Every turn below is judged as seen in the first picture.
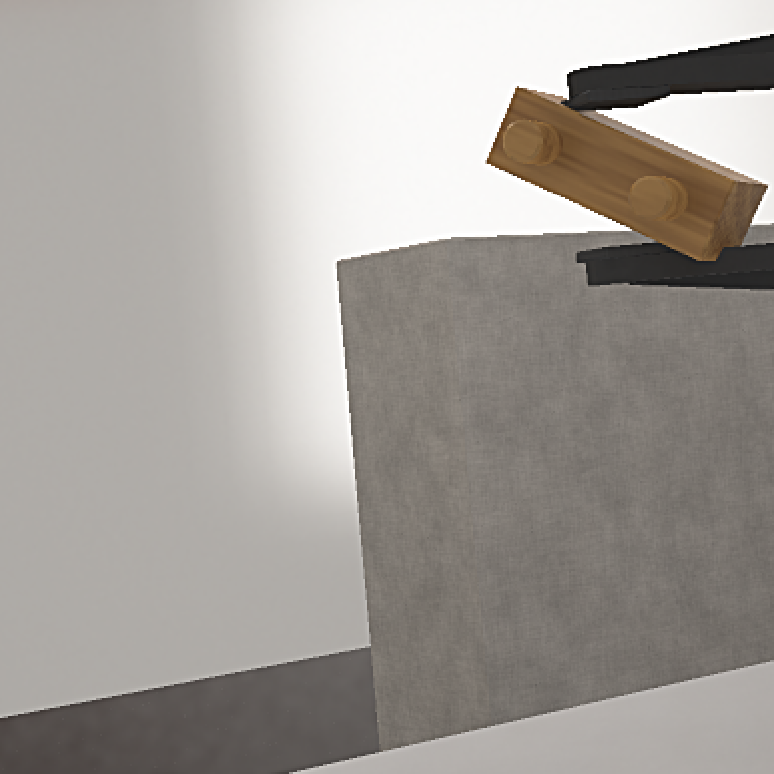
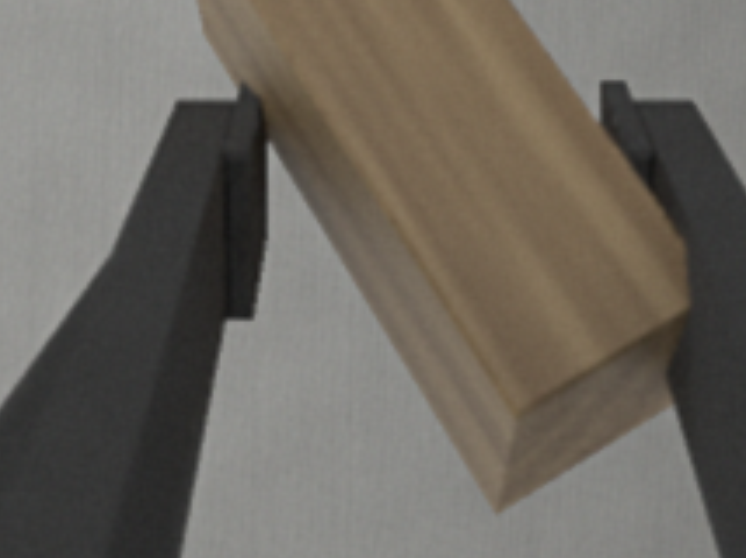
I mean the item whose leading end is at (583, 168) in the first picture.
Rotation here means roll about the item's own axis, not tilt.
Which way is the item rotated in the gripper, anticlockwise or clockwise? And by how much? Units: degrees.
30.8 deg clockwise
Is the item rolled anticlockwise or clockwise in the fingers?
Clockwise
